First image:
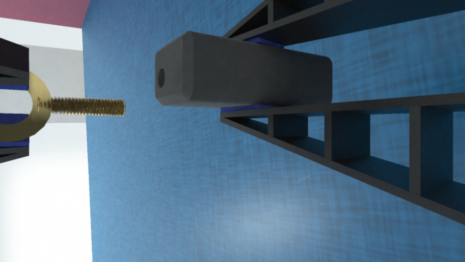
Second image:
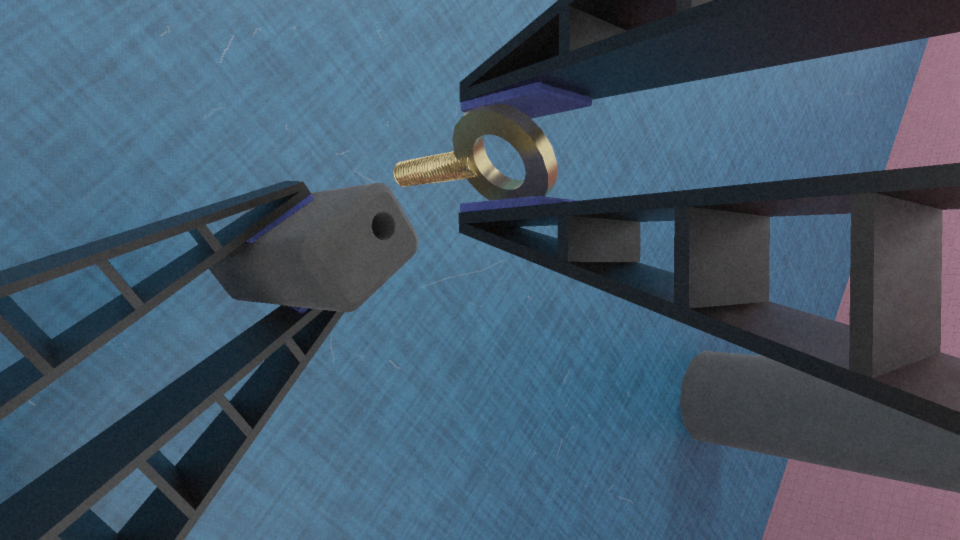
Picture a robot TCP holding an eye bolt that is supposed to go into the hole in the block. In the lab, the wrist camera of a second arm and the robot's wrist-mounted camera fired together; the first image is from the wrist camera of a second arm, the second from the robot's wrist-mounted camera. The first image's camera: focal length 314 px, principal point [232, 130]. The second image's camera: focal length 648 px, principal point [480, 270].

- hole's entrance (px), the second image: [383, 226]
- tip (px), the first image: [123, 108]
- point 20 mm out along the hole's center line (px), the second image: [435, 223]
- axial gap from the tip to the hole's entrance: 11.6 mm
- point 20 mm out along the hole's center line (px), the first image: [100, 71]

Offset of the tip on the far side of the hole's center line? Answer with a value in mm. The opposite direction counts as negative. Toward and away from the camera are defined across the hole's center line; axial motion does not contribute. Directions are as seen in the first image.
3.4
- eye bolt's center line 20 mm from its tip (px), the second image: [460, 164]
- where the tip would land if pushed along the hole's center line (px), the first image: [156, 109]
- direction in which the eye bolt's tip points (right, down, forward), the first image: [0.84, 0.00, 0.54]
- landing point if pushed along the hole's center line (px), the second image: [374, 178]
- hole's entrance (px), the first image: [160, 77]
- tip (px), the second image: [403, 174]
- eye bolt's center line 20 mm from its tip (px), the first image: [57, 105]
